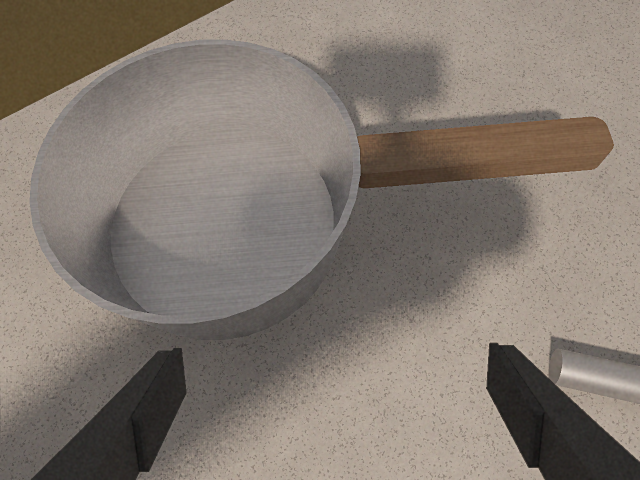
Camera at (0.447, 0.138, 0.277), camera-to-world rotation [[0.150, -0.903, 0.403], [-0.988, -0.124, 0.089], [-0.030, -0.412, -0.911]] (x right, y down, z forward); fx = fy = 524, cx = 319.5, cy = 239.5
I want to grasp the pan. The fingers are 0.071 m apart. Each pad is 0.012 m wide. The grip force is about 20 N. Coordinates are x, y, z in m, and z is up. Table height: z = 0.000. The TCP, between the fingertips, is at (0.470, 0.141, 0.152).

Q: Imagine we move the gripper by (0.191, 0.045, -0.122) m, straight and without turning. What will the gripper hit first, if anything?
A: The pan

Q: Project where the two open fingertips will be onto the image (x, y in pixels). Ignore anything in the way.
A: (246, 80) and (364, 76)

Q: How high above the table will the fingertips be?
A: 0.030 m

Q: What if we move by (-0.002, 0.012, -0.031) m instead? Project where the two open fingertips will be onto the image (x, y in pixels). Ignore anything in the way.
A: (170, 391) and (415, 388)
